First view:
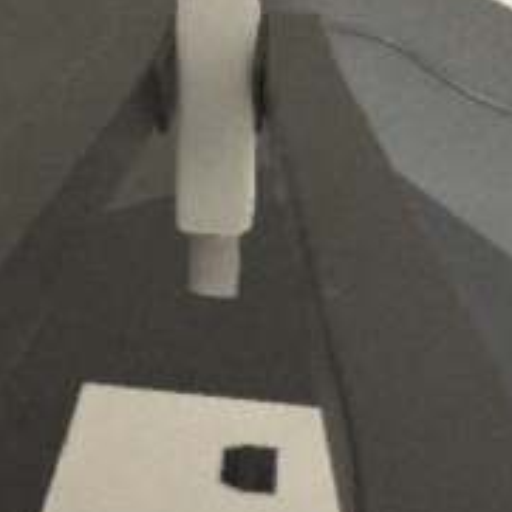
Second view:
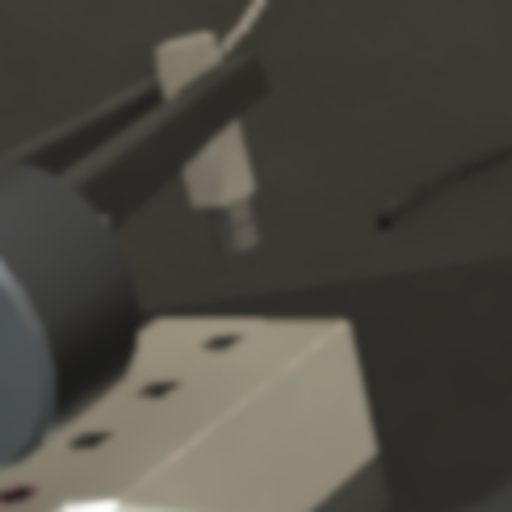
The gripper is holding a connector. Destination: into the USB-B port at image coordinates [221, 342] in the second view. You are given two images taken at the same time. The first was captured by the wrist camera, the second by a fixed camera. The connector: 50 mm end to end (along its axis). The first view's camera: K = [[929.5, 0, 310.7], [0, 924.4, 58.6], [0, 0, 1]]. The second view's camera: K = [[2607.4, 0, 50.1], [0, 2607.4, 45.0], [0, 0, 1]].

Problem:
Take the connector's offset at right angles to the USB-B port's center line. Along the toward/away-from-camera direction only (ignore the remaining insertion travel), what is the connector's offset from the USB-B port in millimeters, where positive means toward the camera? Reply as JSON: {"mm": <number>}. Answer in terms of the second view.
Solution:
{"mm": -24.7}
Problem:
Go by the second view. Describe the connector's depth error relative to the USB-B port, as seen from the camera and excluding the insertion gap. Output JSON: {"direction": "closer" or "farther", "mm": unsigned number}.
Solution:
{"direction": "farther", "mm": 24.7}
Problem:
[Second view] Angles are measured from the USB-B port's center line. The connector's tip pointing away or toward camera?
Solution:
toward
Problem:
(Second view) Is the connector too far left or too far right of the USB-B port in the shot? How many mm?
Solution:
Right, 7.8 mm
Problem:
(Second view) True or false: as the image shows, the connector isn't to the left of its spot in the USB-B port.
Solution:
True
